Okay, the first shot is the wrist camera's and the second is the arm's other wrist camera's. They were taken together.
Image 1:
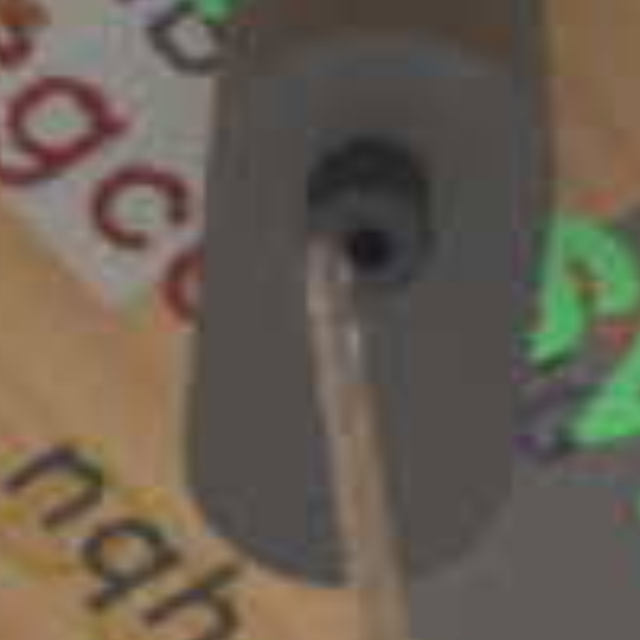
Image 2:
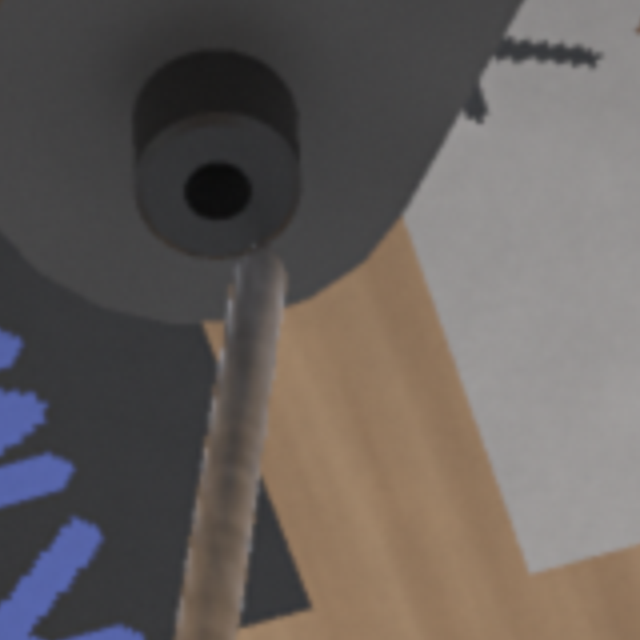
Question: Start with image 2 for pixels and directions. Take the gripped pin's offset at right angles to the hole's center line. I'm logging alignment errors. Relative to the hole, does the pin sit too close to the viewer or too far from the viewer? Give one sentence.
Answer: It sits too far from the viewer.

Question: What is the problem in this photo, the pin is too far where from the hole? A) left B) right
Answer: B

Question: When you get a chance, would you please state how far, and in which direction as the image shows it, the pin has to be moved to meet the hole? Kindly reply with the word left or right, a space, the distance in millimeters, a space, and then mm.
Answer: left 1.8 mm

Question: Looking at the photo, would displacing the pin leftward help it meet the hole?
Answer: Yes

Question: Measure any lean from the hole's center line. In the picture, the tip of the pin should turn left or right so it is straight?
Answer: left
